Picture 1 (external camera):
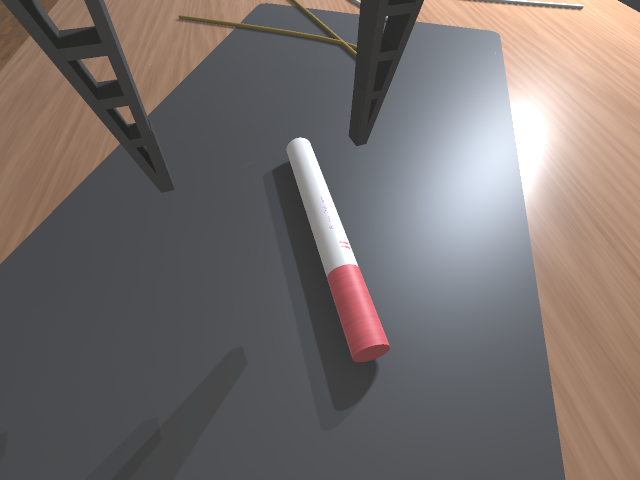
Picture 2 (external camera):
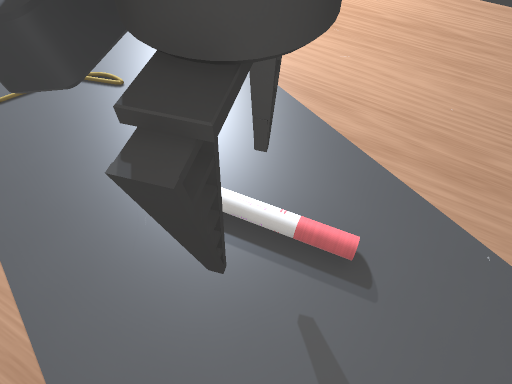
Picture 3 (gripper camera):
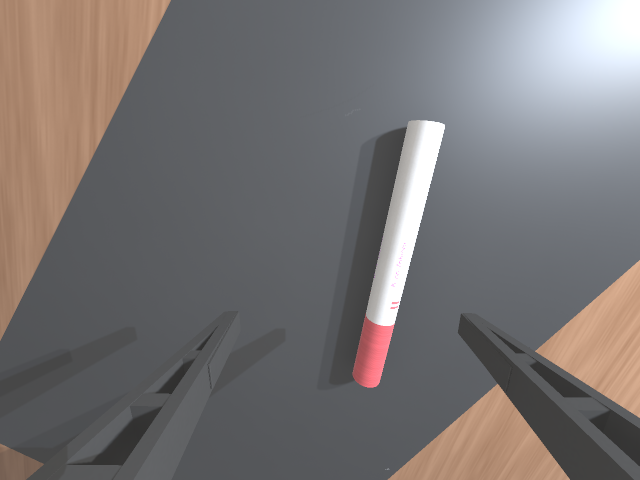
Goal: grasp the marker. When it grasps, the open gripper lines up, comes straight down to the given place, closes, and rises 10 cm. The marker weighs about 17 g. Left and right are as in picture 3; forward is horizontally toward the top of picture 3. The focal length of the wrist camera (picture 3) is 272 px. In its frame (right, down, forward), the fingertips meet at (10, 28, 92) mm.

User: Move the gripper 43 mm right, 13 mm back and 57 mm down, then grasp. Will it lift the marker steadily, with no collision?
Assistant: Yes.
